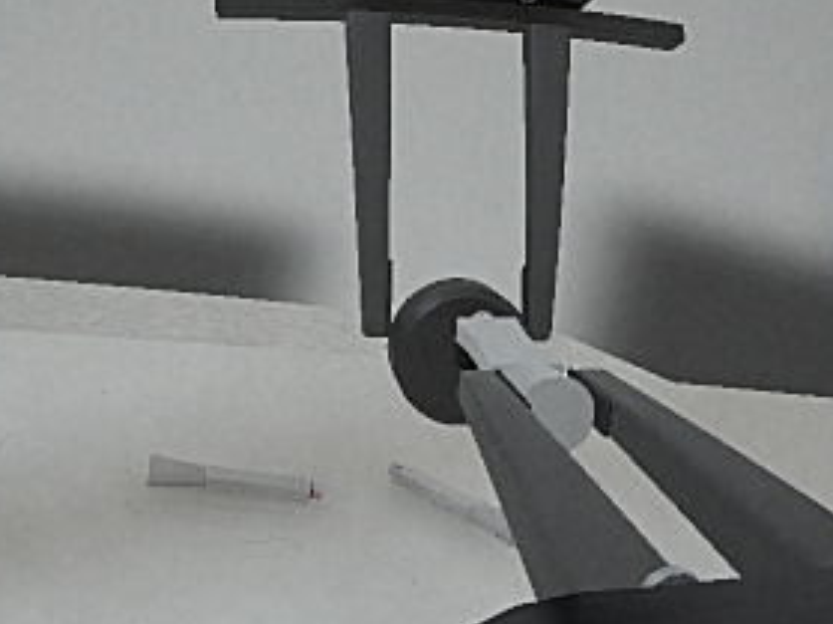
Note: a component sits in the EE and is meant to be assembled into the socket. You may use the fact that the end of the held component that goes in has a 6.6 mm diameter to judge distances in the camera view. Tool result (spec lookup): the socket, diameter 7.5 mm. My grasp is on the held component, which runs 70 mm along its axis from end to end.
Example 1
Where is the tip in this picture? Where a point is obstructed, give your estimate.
[482, 324]

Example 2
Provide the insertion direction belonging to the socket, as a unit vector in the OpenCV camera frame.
[-0.01, -0.29, 0.96]

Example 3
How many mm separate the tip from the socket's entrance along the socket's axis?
11.8 mm

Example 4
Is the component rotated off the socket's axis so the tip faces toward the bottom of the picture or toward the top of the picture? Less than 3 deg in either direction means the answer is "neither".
neither

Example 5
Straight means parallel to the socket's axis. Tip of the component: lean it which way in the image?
Left

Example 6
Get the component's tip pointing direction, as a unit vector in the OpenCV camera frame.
[0.04, -0.29, 0.96]

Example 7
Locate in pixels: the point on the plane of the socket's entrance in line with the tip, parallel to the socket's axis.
[471, 314]

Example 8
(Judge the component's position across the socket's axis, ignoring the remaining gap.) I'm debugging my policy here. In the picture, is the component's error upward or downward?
Upward

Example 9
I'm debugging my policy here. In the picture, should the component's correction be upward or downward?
Downward

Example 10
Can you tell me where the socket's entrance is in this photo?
[470, 357]
